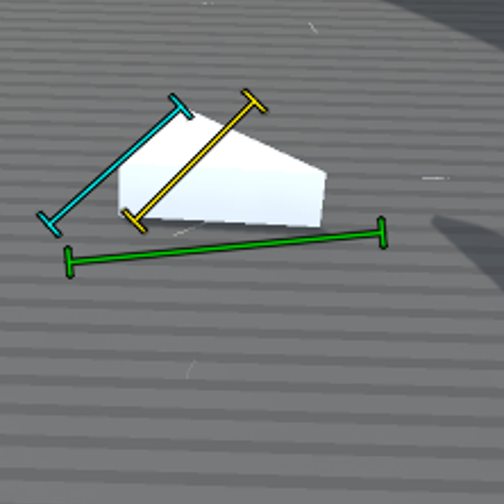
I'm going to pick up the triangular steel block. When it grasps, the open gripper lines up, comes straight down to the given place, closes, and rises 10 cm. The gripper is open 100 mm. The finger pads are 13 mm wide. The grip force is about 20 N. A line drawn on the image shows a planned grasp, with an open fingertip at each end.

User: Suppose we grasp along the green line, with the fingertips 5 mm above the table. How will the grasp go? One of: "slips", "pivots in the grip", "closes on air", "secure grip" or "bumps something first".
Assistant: closes on air
